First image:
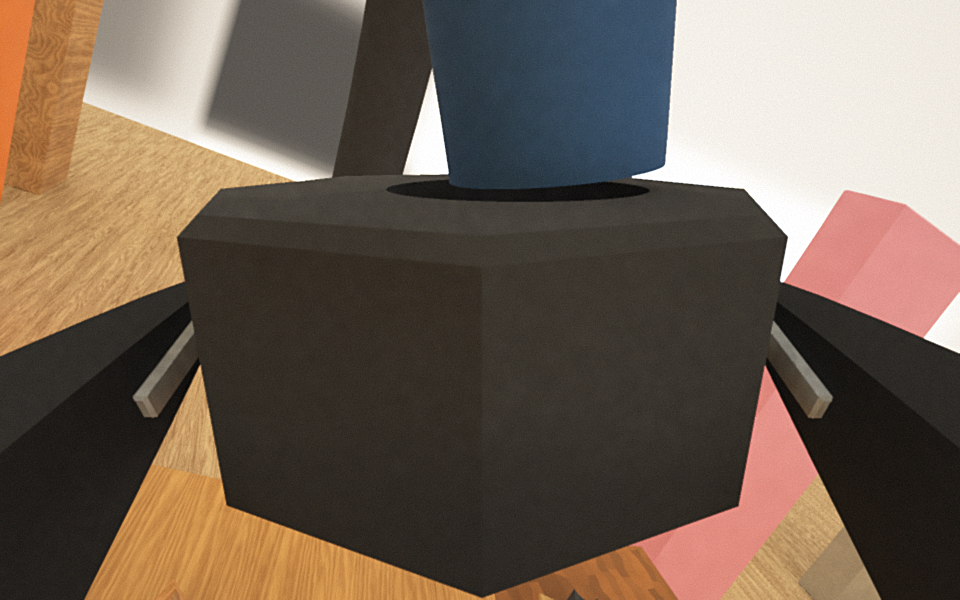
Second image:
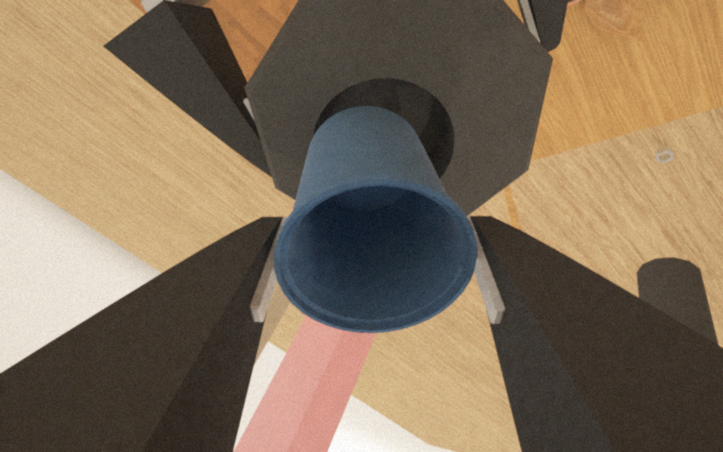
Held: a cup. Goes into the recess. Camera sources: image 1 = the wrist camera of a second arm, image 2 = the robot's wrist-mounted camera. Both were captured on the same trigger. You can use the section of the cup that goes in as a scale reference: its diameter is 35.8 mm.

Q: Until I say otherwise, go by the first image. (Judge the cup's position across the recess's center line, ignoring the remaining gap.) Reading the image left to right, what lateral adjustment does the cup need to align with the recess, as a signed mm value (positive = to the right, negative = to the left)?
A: -6.4 mm
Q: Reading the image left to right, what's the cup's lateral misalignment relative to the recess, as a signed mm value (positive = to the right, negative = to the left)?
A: +6.4 mm
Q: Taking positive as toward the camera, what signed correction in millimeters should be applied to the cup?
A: +1.1 mm
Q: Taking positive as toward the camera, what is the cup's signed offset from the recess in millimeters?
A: -1.1 mm
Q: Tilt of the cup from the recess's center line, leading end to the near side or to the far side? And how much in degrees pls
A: 3° to the far side
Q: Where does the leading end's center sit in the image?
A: [553, 171]
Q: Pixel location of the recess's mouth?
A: [515, 187]
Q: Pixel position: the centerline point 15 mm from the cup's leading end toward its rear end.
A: [549, 75]
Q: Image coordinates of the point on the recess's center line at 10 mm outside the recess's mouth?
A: [517, 125]
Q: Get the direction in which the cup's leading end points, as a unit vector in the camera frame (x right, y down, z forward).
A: [0.10, 0.93, 0.35]
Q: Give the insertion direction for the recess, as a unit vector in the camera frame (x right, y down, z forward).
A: [0.00, 0.95, 0.30]
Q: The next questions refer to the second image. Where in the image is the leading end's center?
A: [365, 163]
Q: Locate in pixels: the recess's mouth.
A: [383, 149]
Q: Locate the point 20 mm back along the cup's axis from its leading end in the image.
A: [368, 197]
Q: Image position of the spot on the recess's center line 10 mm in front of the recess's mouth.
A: [383, 166]
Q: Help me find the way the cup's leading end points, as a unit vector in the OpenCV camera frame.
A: [-0.04, -0.59, 0.81]
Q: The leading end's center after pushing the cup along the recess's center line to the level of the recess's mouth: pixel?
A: [365, 158]
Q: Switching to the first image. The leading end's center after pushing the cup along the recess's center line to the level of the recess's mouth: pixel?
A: [553, 186]
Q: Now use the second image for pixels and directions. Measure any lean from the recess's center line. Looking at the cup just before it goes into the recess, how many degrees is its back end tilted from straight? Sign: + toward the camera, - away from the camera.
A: +5°
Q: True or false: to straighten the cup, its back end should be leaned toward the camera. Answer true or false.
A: false
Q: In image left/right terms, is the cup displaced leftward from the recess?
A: Yes
